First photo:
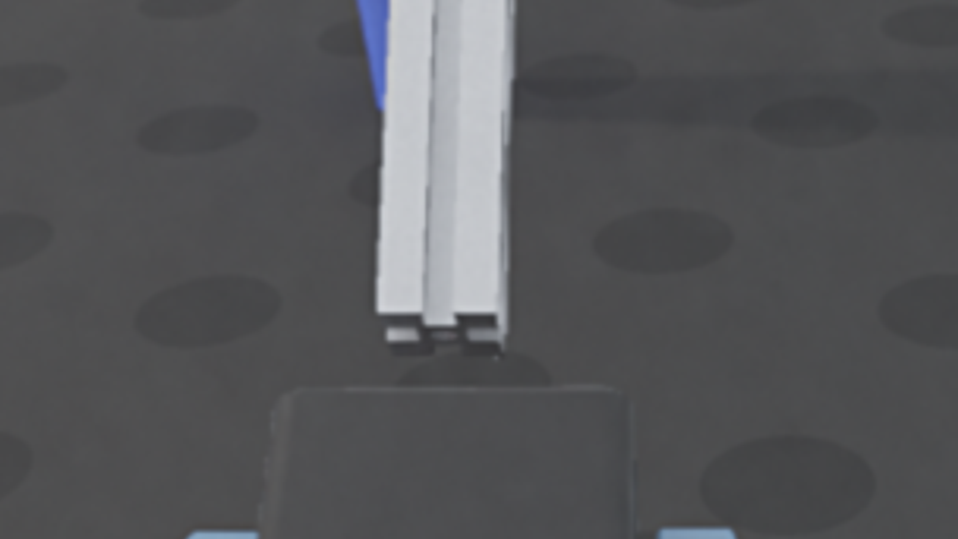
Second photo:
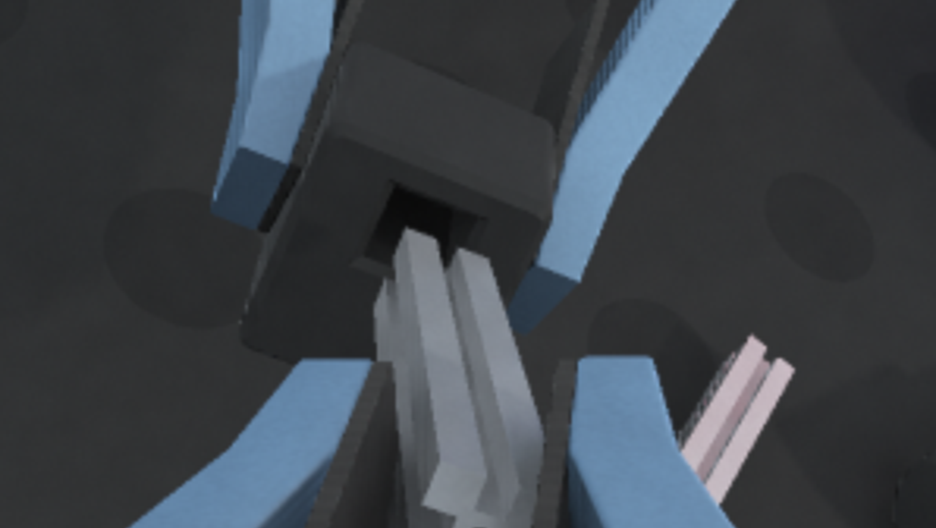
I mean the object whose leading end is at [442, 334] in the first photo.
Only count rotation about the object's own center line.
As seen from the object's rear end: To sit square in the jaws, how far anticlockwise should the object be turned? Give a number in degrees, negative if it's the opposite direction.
24

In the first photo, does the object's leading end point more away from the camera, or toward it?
Toward

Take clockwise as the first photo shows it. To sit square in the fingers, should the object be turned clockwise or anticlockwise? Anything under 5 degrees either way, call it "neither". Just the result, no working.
Clockwise
